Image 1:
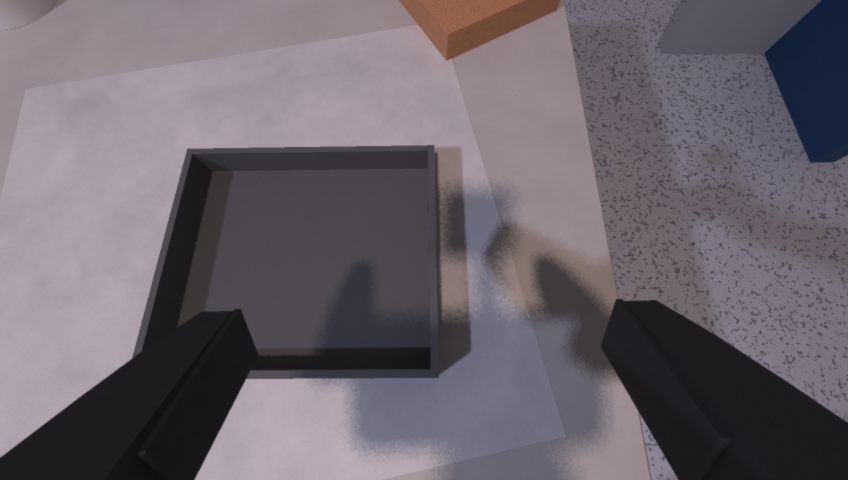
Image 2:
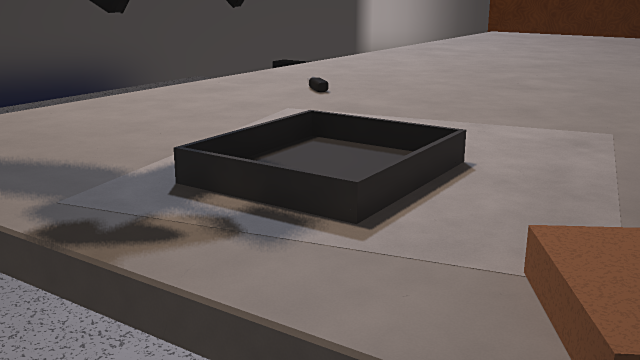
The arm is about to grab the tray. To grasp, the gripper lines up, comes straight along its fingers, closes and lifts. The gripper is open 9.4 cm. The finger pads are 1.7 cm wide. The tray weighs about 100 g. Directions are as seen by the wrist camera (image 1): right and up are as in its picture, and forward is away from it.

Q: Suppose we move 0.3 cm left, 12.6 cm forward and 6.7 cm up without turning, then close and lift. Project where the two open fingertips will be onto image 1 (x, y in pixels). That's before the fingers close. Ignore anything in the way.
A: [346, 171] and [495, 167]

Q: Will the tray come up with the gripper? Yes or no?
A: Yes

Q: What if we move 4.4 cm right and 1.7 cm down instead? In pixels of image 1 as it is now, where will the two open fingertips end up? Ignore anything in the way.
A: [418, 395] and [775, 387]

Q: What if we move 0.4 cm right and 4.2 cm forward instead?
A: [315, 303] and [559, 296]
